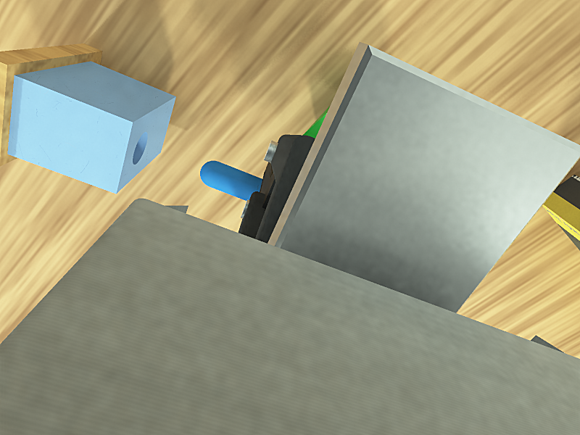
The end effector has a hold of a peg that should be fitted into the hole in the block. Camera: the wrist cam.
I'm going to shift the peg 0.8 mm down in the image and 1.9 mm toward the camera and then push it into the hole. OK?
Yes. It's already straight, so go ahead.
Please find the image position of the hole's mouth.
[140, 148]
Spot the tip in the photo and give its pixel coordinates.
[201, 169]
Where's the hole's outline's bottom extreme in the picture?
[134, 164]
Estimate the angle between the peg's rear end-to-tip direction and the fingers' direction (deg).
90°
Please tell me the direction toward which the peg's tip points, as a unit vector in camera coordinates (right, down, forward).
[-0.92, -0.35, -0.15]
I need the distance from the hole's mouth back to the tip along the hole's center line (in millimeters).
19.1 mm
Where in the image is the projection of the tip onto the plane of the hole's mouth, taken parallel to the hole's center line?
[142, 146]
